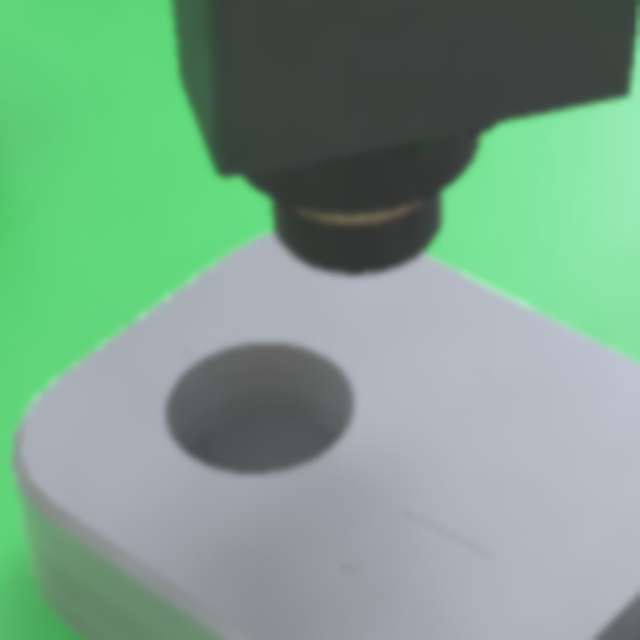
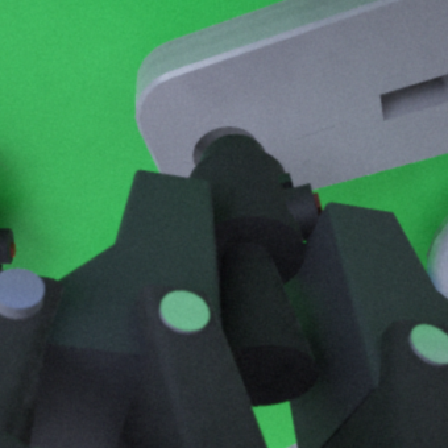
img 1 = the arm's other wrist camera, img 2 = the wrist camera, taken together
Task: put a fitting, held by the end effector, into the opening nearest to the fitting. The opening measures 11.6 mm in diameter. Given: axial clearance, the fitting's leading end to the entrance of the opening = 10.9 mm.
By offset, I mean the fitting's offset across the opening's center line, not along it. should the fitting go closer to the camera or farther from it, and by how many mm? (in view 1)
closer to the camera, 3.5 mm
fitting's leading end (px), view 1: (358, 223)
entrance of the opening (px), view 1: (260, 405)
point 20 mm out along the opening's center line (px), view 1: (236, 141)
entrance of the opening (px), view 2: (226, 154)
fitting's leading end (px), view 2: (232, 159)
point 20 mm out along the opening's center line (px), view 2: (236, 236)
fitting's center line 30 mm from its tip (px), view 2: (253, 315)
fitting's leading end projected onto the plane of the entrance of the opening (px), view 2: (227, 118)
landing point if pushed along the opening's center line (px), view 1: (364, 359)
